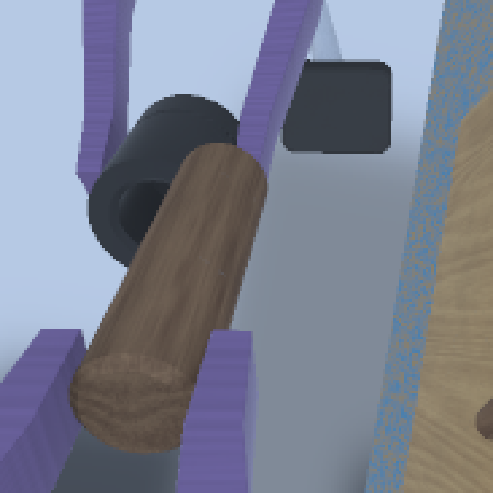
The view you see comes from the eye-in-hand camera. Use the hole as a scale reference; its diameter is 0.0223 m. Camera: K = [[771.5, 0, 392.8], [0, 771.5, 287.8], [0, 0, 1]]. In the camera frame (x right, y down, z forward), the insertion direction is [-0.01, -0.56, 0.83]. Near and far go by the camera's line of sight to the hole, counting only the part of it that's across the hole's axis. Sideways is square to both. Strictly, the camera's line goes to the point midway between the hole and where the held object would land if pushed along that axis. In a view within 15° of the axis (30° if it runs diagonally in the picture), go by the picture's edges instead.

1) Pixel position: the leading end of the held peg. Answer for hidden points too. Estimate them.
(224, 180)
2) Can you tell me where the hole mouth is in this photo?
(157, 221)
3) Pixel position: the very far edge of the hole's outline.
(144, 252)
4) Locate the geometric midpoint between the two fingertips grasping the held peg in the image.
(153, 363)
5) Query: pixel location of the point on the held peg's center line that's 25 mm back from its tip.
(205, 230)
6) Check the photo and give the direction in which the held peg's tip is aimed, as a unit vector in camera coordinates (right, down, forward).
[-0.01, -0.56, 0.83]
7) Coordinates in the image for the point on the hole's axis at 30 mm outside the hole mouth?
(127, 283)
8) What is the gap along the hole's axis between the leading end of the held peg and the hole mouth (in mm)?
8
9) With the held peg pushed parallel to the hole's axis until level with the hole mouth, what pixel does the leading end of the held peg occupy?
(230, 166)
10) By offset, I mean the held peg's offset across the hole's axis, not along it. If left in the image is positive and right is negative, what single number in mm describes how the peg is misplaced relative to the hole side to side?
-11 mm
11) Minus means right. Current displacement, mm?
-11 mm
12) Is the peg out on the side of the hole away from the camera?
No
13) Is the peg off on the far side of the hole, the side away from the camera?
No
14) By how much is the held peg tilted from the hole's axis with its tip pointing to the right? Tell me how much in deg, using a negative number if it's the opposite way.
0
